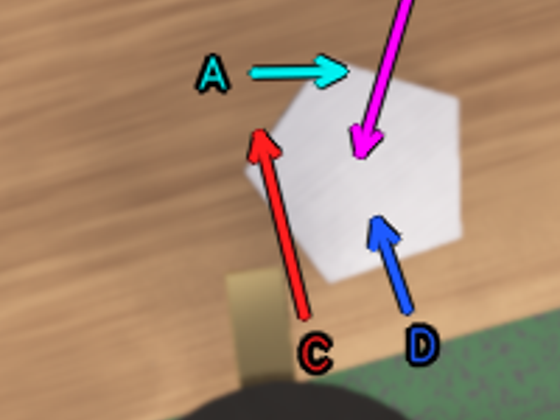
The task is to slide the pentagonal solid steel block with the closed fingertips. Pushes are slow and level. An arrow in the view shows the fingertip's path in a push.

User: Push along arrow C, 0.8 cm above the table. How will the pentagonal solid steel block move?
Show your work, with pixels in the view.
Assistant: The push goes from (304, 316) to (259, 134).
In the view, it goes mostly up.
The center of mass is at (358, 168).
The push's line passes left of the center of mass.
Pushing up, left of the center of mass, turns it clockwise.
Answer: It slides, and turns clockwise by about 20° (seen from above).
